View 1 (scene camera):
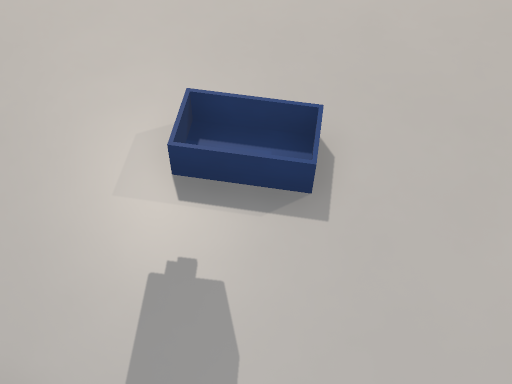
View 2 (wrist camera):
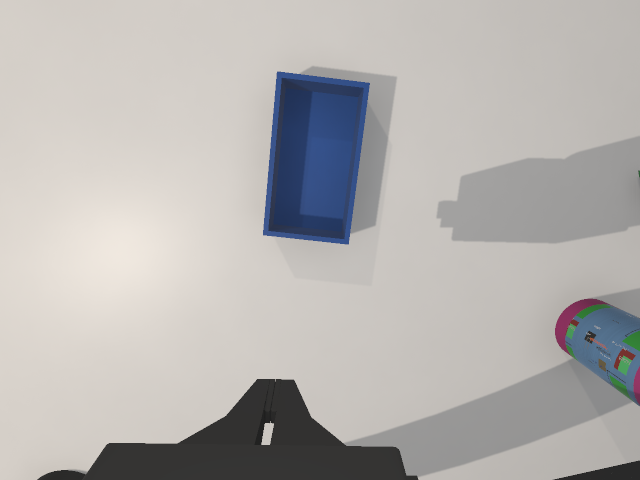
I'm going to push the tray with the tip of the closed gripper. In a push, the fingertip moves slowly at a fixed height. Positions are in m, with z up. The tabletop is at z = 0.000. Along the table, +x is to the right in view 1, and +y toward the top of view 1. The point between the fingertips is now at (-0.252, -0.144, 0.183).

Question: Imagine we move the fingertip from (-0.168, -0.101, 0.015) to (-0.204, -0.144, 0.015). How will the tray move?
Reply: It slides, and turns counterclockwise by about 30° (seen from above).
